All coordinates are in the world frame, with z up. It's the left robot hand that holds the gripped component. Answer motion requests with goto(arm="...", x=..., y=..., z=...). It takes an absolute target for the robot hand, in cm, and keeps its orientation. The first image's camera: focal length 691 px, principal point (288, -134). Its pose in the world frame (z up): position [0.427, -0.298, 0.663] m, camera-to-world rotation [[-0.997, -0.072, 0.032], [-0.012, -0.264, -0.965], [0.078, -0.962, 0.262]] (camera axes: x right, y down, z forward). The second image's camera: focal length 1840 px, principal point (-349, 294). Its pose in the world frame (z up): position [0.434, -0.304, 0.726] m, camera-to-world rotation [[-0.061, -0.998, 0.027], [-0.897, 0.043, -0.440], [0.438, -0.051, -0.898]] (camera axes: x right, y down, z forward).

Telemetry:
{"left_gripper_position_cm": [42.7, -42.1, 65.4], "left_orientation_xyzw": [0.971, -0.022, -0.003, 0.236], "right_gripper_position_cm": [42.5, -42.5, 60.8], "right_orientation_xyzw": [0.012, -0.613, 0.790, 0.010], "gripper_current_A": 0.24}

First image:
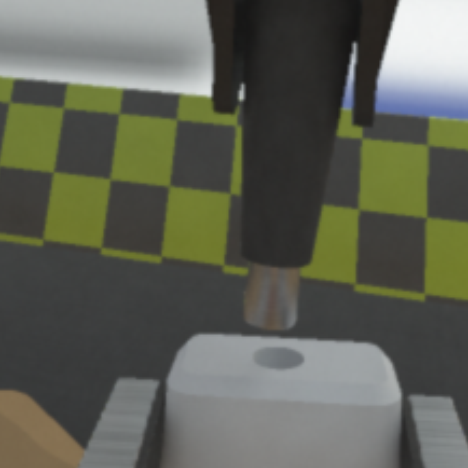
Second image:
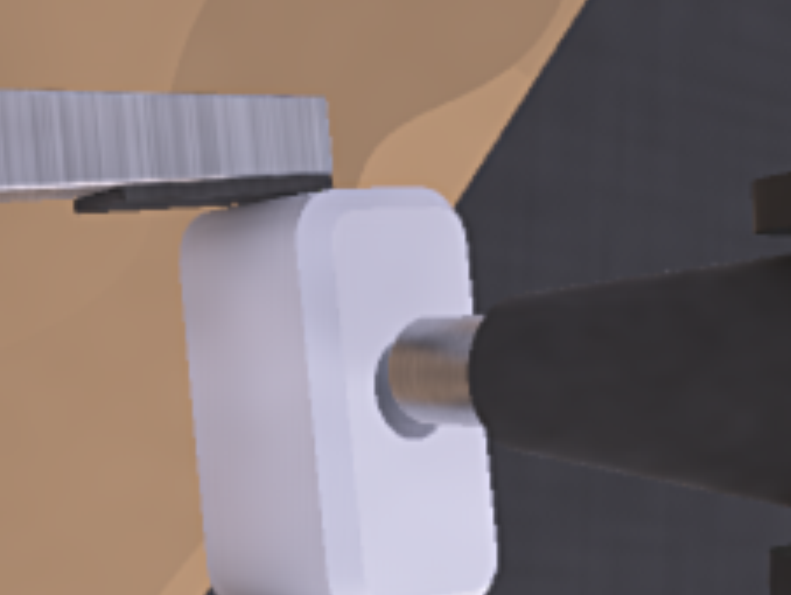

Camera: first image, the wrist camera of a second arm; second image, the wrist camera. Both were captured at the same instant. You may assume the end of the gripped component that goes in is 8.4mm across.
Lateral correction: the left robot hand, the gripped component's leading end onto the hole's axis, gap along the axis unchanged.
goto(arm="left", x=42.5, y=-42.8, z=65.4)
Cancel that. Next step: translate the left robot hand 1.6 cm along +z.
goto(arm="left", x=42.7, y=-42.1, z=67.0)
